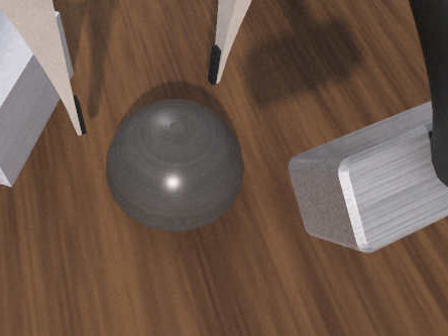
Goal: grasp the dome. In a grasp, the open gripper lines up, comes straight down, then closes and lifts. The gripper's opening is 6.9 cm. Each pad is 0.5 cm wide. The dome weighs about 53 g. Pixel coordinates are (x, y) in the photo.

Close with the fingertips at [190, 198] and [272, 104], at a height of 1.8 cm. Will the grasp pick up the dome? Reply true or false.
false
